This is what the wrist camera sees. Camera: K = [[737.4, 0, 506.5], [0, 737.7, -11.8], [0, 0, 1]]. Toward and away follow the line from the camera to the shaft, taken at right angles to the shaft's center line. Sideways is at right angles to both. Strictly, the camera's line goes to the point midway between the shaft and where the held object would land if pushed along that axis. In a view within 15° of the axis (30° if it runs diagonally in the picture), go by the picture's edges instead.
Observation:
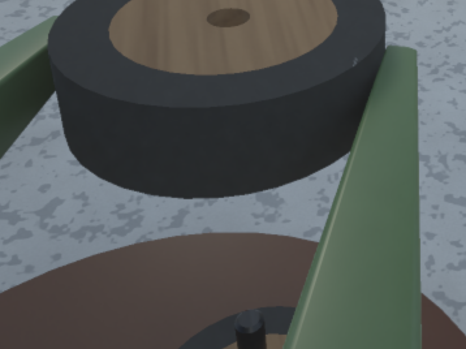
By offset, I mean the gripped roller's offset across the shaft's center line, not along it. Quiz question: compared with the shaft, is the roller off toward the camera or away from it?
Toward it

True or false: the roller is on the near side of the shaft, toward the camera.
True

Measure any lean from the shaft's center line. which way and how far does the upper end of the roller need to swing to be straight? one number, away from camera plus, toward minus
-3.0°

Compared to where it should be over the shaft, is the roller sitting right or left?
right

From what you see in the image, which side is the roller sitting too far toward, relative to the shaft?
The right
